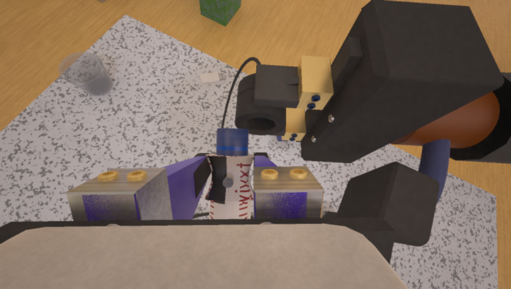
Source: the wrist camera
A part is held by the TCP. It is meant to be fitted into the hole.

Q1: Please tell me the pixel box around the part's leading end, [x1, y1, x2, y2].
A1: [217, 128, 248, 130]
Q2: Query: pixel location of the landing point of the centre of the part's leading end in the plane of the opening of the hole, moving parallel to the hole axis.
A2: (234, 116)
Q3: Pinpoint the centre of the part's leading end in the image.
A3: (232, 129)
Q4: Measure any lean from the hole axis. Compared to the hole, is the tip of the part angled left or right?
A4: Left.
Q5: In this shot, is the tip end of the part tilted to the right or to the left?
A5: It's tilted to the left.
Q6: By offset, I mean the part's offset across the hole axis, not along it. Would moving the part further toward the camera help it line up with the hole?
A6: No
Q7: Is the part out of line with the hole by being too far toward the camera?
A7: Yes
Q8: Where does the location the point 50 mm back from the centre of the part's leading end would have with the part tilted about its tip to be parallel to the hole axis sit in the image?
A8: (224, 213)
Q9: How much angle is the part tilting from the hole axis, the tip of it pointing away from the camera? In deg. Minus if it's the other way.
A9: -21
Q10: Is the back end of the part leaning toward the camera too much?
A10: No
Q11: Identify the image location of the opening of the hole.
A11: (260, 125)
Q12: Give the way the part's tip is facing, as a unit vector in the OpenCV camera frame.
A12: [0.03, -1.00, -0.02]
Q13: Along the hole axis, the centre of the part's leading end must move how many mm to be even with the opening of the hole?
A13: 8.7 mm
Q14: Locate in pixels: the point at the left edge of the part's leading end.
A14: (217, 128)
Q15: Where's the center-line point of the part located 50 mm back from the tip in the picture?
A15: (230, 208)
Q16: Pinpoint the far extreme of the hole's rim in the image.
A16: (259, 131)
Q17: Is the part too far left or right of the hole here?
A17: left
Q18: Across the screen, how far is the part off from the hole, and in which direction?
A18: 17.8 mm to the left
